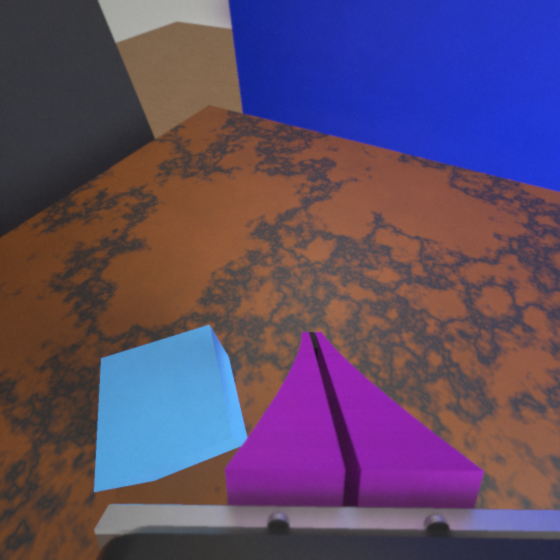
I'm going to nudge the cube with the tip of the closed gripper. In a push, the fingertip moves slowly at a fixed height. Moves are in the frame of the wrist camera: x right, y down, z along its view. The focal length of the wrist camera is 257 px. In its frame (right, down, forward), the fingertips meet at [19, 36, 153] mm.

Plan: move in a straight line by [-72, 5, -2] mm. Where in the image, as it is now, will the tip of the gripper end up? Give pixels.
[188, 349]

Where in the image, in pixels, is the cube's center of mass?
[181, 404]

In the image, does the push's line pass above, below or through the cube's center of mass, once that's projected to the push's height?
Above it

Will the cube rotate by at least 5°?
Yes.
